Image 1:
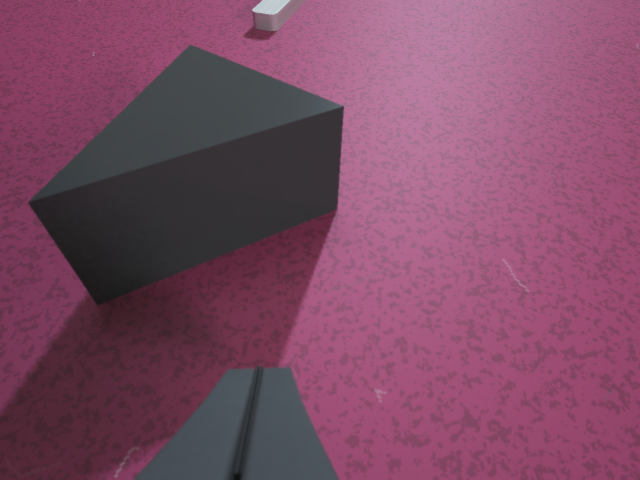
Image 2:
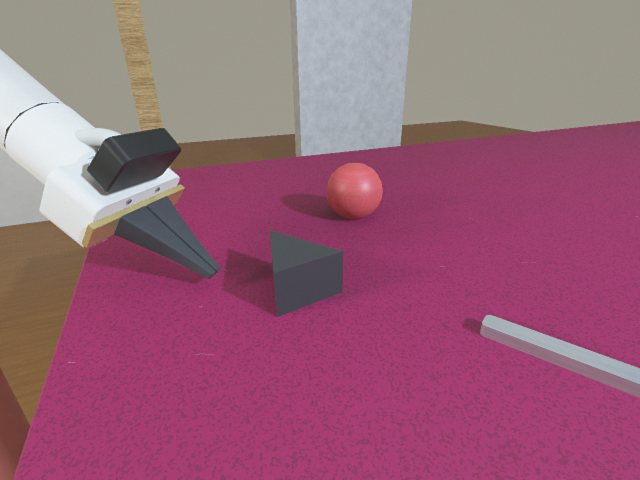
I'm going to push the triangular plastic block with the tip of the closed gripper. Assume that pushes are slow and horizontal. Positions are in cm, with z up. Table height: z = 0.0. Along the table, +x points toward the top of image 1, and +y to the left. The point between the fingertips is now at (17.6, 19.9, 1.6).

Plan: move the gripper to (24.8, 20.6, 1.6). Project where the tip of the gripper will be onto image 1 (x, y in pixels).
(260, 173)

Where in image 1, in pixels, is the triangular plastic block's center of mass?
(212, 163)

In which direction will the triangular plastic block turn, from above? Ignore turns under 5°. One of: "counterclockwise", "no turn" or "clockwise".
counterclockwise

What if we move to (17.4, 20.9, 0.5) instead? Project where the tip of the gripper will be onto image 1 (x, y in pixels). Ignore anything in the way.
(219, 407)

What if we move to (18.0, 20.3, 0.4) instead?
(250, 384)
